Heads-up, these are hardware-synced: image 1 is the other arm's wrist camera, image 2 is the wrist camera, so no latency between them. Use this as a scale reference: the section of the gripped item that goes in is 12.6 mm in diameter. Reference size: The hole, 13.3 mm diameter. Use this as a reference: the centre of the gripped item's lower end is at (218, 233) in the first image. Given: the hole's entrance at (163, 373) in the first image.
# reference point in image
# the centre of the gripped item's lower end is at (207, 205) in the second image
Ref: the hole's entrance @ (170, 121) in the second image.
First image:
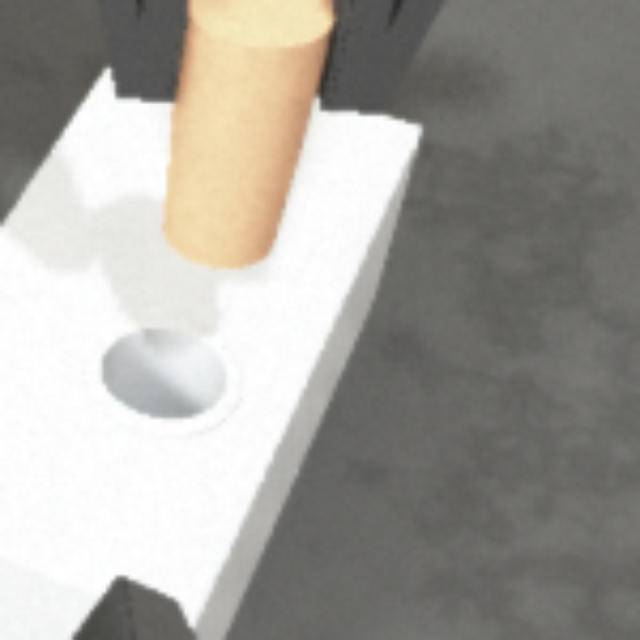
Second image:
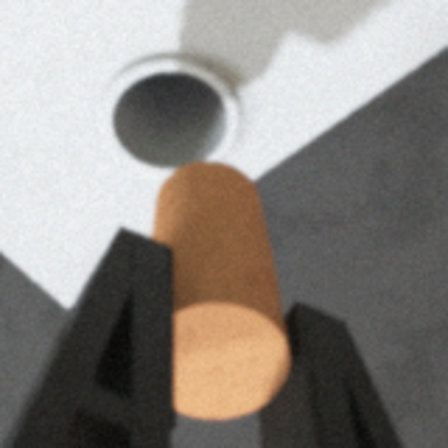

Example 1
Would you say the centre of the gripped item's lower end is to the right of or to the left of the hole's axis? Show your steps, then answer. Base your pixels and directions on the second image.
Tip at (207, 205), hole at (170, 121)
Gap along the axis ≈ 17.4 mm
Pushed straight in, it lands at (205, 116)
Its miss has a component of 35.3 px to the right
Scale that way ≈ 8.78 px/mm
Offset = 35.3 / 8.78 = 4.0 mm
Answer: Right

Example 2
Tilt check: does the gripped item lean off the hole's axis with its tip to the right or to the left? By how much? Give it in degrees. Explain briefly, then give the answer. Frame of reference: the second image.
Tip at (207, 205)
20 mm back along its center line: (213, 322)
If it were straight, that would be at (210, 329)
The difference has a component of 2.6 px to the right
At about 10.7 px/mm, that's 2.6 / 10.7 = 0.2 mm
Its tail end leans asin(0.2 / 20) = 1° that way, so its tip points to the left
Answer: Left, 1°

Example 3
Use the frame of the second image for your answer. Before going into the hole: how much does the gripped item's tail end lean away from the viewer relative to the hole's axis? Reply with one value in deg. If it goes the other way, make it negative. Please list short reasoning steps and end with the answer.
Tip at (207, 205)
20 mm back along its center line: (213, 322)
If it were straight, that would be at (210, 329)
The difference has a component of 6.8 px toward the viewer
At about 8.21 px/mm, that's 6.8 / 8.21 = 0.8 mm
Its tail end leans asin(0.8 / 20) = 2° that way, so its tip points away from the viewer
Answer: -2
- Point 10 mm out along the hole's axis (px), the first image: (176, 302)
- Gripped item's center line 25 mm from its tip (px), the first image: (257, 14)
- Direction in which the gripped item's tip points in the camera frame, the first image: [-0.02, 0.73, 0.69]
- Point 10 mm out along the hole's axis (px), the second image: (169, 170)
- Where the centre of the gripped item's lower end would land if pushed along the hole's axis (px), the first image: (194, 358)
